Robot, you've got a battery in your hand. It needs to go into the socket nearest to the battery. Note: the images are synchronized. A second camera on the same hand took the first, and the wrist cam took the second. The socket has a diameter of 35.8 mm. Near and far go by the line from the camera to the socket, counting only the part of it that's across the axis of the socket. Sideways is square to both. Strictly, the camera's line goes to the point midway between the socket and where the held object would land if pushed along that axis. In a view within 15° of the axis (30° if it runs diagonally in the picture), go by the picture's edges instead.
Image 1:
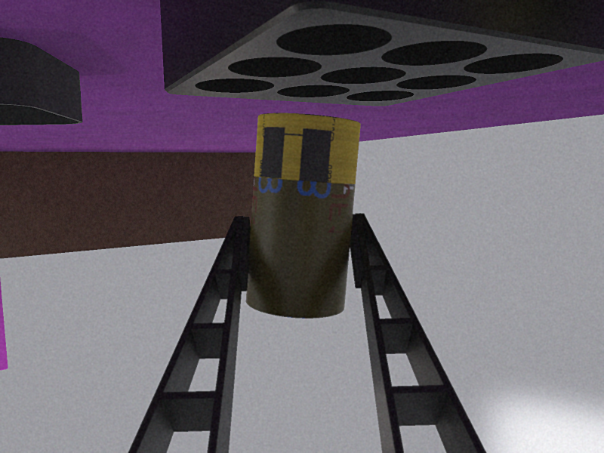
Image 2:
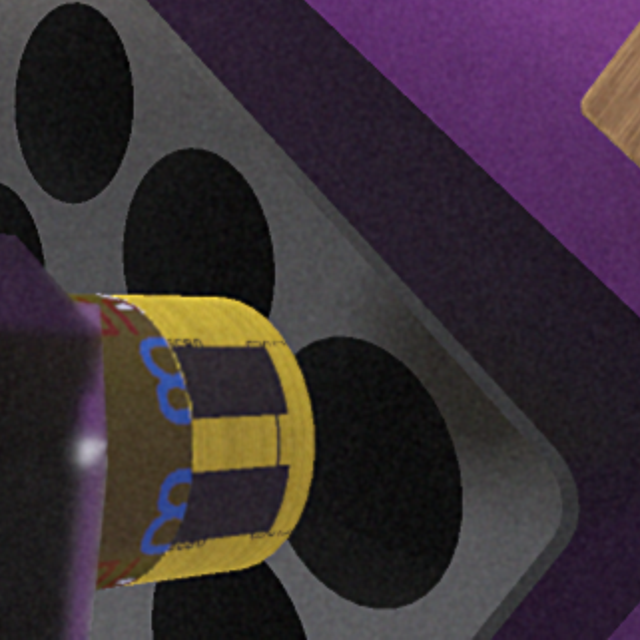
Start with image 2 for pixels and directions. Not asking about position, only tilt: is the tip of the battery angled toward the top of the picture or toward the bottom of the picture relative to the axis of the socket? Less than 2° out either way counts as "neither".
down
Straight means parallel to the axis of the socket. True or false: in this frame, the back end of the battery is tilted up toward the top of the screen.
True
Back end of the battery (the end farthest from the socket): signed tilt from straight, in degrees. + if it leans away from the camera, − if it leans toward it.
-2.3°
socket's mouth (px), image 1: [333, 41]
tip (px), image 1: [309, 119]
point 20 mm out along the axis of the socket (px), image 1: [334, 107]
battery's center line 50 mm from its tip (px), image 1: [297, 272]
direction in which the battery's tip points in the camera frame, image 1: [0.08, -0.99, -0.11]
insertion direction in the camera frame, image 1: [-0.02, -0.99, -0.10]
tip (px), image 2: [219, 429]
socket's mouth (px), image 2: [354, 469]
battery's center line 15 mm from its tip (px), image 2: [128, 435]
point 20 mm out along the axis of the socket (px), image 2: [247, 495]
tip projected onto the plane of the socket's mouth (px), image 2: [344, 405]
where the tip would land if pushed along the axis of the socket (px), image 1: [307, 44]
